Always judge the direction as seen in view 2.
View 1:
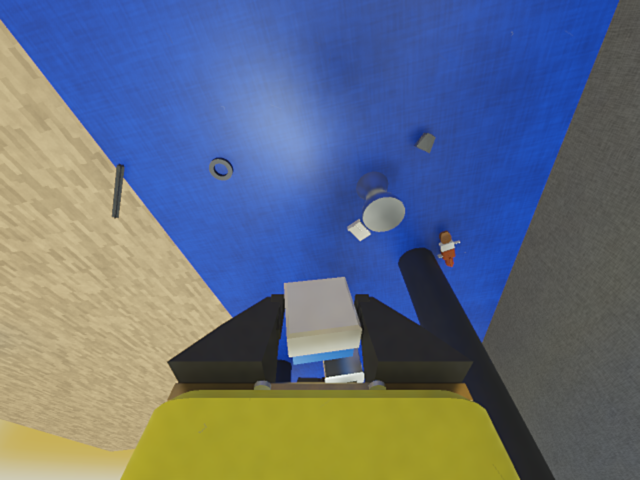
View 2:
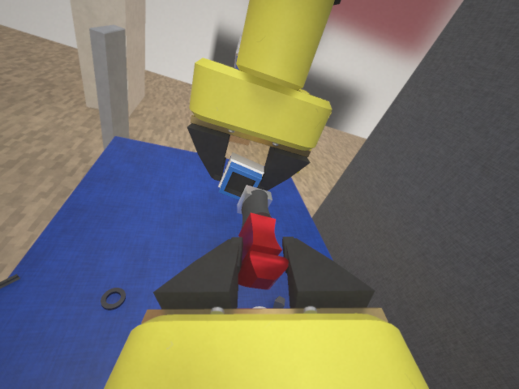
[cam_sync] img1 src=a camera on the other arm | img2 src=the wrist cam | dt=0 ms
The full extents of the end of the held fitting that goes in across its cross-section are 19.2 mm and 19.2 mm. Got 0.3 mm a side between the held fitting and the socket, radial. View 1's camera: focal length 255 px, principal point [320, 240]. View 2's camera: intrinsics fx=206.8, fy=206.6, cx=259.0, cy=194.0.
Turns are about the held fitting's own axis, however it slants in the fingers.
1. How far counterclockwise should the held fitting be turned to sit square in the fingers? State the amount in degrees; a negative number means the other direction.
+24.2

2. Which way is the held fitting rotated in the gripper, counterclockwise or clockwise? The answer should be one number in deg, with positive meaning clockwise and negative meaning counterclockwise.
+24.2
